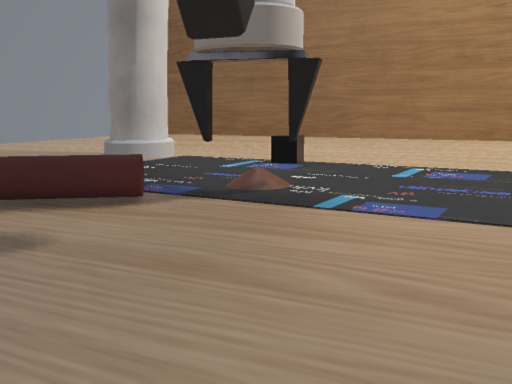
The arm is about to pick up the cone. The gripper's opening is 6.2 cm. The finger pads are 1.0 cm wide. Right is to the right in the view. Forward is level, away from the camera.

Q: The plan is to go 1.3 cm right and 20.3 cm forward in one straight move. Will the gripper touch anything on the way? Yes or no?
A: No
